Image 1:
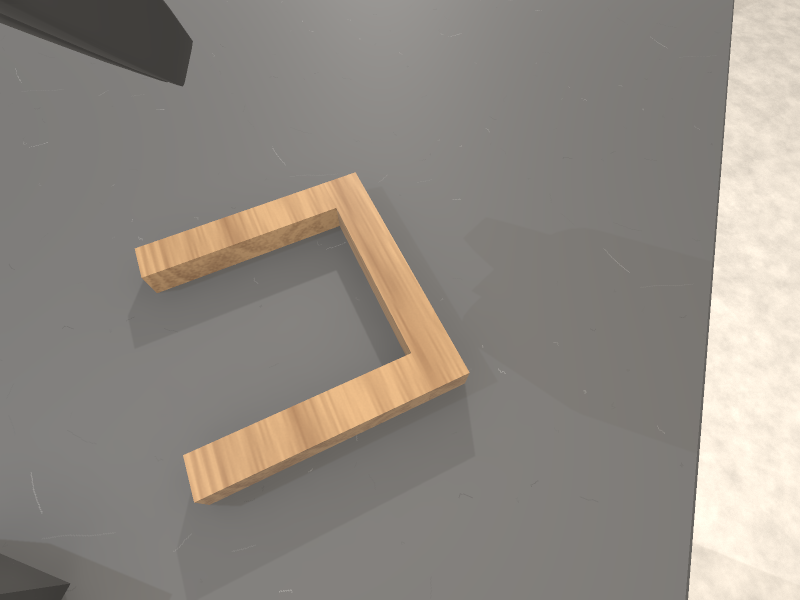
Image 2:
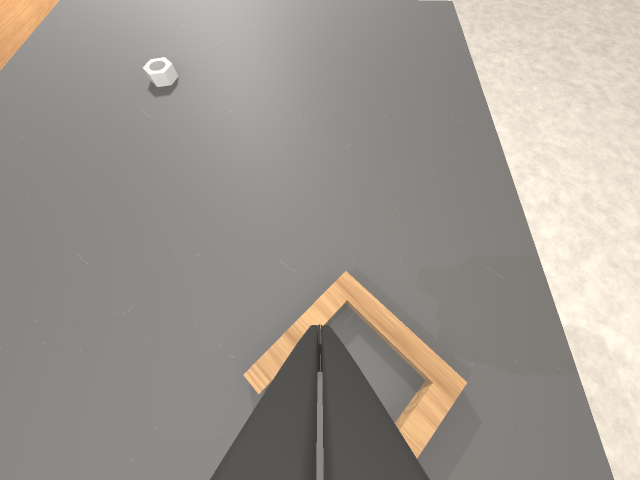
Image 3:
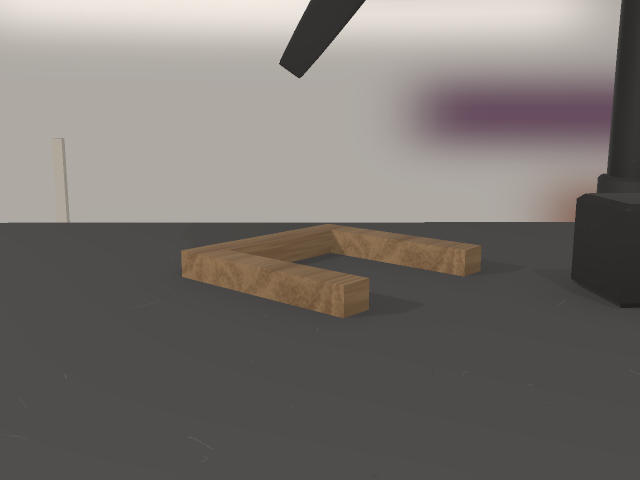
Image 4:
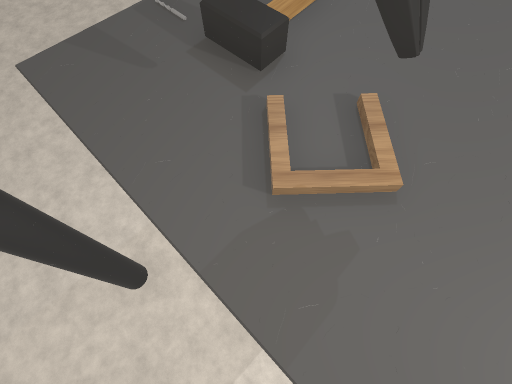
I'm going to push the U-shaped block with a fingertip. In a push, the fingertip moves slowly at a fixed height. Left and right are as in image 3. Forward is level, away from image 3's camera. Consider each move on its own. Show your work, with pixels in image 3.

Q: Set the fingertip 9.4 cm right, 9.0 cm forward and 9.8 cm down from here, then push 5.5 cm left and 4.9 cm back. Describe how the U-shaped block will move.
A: Center of mass: (316, 257)
Path: (444, 238) to (361, 254)
Looking along the push, its line passes 1.3 cm left of the center of mass.
Pushing on the left turns it clockwise.
Answer: It slides, and turns clockwise by about 5° (seen from above).

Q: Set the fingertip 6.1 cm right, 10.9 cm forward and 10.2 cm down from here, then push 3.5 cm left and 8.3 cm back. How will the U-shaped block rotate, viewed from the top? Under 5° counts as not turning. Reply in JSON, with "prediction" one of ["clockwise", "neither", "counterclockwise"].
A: Center of mass: (316, 257)
Path: (389, 239) to (340, 267)
Looking along the push, its line passes 1.6 cm left of the center of mass.
Pushing on the left turns it clockwise.
Answer: {"prediction": "clockwise"}

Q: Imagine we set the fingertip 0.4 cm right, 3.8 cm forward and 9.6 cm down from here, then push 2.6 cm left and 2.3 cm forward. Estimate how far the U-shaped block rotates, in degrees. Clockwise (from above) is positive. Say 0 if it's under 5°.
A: Center of mass: (316, 257)
Path: (299, 251) to (256, 243)
Looking along the push, its line passes 0.4 cm left of the center of mass.
That leaves almost no lever to turn it.
Answer: 0
